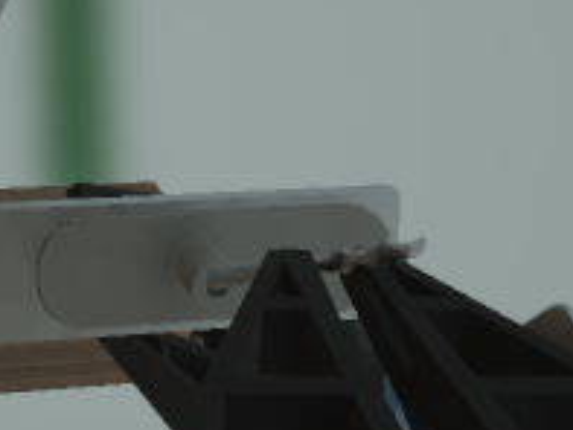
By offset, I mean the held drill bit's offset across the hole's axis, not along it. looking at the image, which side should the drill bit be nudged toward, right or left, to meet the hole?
right

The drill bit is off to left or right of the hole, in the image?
Left

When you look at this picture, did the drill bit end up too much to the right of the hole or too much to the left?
left

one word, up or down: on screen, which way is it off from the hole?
up

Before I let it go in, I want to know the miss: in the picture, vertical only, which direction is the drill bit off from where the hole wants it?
Up

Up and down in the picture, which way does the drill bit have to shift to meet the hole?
Down

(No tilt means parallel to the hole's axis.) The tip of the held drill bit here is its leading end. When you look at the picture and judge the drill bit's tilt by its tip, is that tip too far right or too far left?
The tip is too far left.

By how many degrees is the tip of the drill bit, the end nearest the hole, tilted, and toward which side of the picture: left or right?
14° to the left

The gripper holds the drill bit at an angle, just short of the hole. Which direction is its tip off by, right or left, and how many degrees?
Left, 14 degrees

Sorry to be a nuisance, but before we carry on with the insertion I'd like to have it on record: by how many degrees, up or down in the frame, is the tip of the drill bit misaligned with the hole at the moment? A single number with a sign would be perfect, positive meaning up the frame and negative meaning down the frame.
-20°

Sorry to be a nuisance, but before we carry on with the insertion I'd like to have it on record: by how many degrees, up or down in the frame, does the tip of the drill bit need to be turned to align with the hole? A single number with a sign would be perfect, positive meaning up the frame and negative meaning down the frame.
+20°

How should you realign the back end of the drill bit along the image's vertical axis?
Tilt it down
